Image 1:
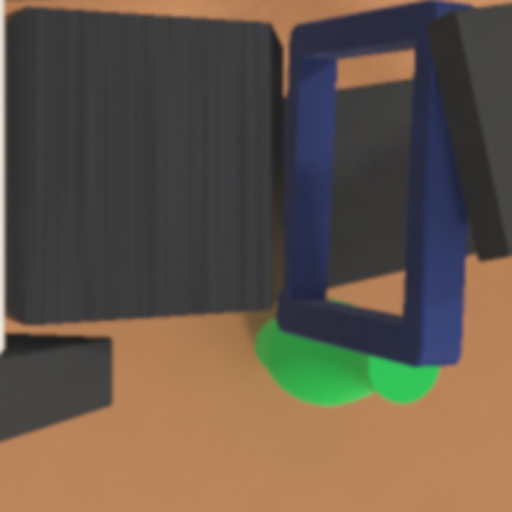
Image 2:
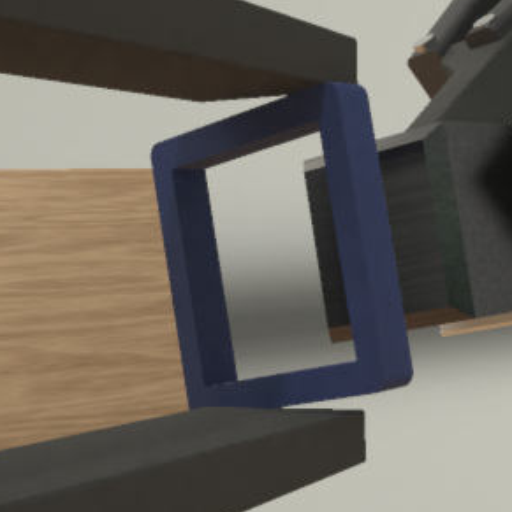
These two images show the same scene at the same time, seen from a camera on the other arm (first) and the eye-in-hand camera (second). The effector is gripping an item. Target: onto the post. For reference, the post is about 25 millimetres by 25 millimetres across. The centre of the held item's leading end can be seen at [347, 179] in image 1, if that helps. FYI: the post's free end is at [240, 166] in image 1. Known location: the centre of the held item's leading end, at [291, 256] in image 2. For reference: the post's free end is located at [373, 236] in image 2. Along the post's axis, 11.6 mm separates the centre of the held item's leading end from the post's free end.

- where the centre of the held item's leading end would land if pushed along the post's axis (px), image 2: [367, 250]

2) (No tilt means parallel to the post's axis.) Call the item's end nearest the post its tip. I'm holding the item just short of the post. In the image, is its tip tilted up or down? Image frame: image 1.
Up

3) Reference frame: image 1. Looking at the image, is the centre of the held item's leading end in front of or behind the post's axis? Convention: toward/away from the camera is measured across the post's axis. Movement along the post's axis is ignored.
behind

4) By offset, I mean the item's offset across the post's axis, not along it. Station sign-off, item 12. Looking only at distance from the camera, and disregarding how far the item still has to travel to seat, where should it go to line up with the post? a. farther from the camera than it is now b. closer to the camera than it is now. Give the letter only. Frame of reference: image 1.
b
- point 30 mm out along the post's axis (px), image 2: [146, 252]

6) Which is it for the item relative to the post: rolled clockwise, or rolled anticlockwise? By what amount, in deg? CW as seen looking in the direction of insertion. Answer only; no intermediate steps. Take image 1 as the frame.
0°
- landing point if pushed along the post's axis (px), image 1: [234, 180]
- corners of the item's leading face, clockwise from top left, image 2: [182, 146], [367, 81], [417, 384], [223, 413]

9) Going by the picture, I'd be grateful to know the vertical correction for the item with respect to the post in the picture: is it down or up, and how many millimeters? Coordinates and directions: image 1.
Up, 1.4 mm

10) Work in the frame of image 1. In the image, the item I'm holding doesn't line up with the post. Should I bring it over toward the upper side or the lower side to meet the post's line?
upper

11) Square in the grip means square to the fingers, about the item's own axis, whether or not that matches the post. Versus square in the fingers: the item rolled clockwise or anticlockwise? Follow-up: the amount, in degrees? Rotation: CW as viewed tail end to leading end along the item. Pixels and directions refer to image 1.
anticlockwise, 8°

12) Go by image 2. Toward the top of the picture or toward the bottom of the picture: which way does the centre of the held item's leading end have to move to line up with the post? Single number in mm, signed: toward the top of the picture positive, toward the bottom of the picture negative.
1.7

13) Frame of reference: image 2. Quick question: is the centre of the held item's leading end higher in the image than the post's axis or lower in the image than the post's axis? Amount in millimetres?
lower, 1.7 mm
